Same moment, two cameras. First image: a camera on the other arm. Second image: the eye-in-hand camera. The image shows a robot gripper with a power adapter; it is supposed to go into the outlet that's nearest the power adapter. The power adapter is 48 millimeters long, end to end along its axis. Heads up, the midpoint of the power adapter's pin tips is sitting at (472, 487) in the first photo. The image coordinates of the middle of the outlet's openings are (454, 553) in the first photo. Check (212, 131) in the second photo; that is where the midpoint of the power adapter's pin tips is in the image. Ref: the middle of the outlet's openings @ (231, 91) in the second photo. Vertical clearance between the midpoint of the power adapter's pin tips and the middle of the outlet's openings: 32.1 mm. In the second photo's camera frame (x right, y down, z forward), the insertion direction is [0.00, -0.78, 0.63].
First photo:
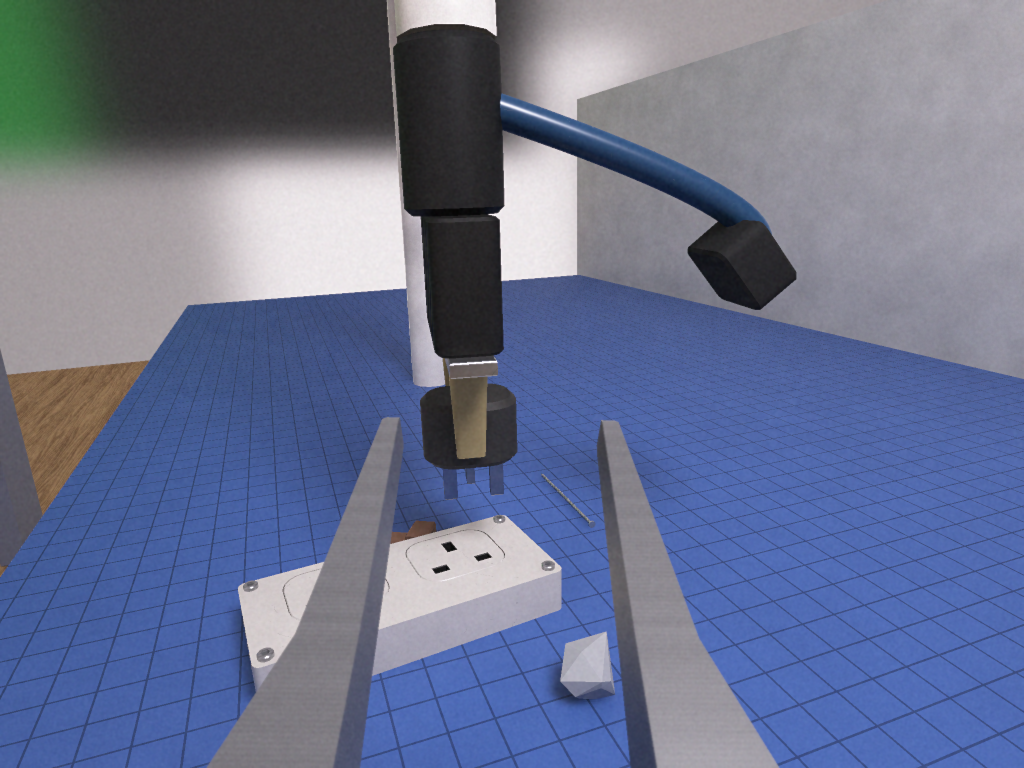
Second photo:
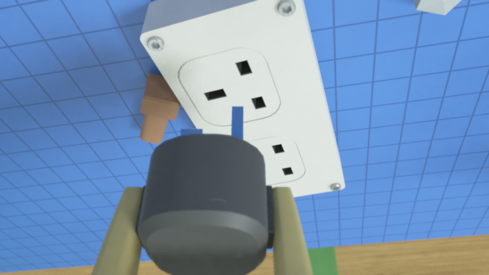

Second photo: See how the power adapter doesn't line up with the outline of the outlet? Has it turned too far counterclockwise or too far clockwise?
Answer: clockwise
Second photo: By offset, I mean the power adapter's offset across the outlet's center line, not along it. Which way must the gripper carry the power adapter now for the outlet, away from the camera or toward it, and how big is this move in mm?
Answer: Away from the camera, 10 mm.
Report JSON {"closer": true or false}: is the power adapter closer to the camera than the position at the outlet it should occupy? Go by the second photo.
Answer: {"closer": true}
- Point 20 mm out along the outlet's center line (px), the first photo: (452, 517)
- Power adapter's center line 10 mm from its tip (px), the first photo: (471, 468)
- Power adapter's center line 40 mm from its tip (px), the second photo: (206, 230)
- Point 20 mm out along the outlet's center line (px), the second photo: (230, 125)
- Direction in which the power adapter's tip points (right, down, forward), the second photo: [0.00, -0.78, 0.63]
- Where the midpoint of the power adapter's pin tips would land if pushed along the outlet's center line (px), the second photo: (216, 73)
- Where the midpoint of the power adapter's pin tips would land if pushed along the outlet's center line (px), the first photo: (474, 545)
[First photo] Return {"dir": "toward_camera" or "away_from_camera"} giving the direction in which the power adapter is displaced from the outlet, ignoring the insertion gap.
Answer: {"dir": "away_from_camera"}
